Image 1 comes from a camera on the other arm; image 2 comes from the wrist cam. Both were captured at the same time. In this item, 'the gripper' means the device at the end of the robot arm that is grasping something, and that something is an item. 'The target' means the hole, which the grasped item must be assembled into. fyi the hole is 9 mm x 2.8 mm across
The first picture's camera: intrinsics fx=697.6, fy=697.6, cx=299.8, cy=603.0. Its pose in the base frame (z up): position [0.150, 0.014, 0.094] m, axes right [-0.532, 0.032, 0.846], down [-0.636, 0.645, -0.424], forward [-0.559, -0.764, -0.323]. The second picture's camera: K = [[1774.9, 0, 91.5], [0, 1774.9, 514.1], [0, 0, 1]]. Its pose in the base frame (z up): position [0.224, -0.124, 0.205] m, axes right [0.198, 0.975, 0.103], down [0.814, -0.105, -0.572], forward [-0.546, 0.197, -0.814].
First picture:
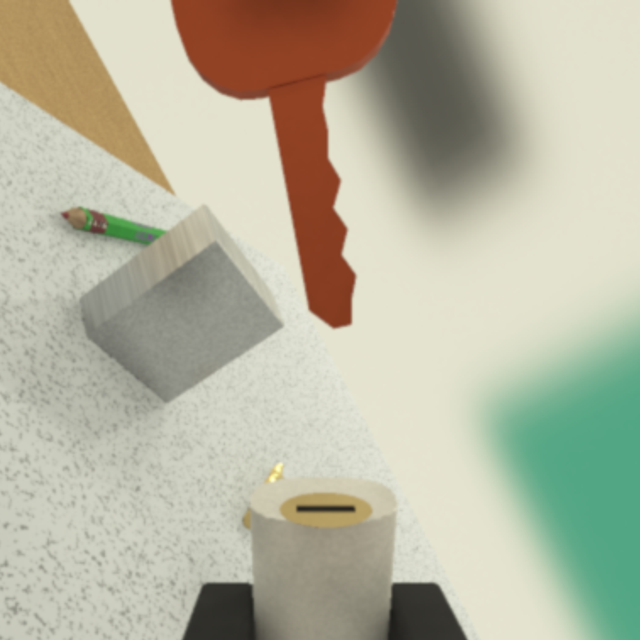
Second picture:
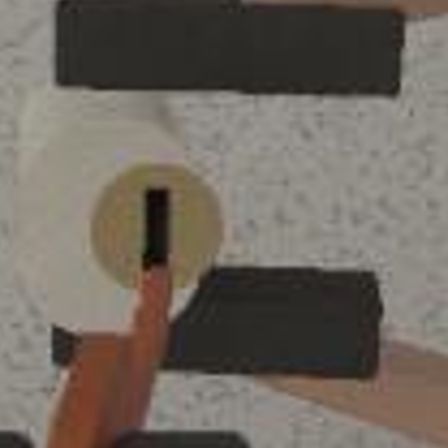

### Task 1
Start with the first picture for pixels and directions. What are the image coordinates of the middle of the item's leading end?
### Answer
[342, 326]

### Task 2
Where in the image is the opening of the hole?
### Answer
[325, 509]

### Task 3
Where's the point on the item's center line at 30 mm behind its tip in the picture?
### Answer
[297, 72]

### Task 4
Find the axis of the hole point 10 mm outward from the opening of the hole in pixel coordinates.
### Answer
[327, 445]

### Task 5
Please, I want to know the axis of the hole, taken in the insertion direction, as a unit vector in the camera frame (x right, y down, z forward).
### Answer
[0.00, 0.87, 0.49]

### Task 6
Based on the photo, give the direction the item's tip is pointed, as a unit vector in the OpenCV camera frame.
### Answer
[0.20, 0.93, 0.30]

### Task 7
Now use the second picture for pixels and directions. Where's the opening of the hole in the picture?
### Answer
[156, 229]

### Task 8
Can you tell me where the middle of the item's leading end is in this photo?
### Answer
[162, 278]

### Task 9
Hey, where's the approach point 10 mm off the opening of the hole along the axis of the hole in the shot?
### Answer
[163, 253]

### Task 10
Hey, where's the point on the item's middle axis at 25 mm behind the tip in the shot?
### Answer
[122, 419]

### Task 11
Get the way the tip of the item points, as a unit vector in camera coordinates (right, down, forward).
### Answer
[0.16, -0.56, 0.81]

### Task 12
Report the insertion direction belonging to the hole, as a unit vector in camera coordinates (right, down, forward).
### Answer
[-0.04, -0.39, 0.92]

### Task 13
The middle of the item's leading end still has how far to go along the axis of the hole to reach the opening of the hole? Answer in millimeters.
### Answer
26 mm

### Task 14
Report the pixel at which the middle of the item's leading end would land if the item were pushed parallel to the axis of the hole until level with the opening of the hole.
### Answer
[144, 212]

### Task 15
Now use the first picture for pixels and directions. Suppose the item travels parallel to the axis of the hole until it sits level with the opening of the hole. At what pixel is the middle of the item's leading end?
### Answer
[337, 505]

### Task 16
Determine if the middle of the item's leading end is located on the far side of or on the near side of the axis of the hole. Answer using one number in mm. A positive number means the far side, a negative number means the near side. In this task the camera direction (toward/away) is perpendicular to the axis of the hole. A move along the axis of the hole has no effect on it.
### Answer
+1

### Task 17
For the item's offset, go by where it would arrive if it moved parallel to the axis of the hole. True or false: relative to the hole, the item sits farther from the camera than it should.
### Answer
True

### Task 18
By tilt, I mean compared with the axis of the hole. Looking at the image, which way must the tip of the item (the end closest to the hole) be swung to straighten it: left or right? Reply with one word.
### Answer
left

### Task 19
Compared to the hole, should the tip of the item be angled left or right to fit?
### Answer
Left.

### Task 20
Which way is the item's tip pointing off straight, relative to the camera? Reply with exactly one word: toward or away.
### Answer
toward

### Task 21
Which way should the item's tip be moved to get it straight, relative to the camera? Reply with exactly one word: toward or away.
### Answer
away

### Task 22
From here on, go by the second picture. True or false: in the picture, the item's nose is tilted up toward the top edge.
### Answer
True
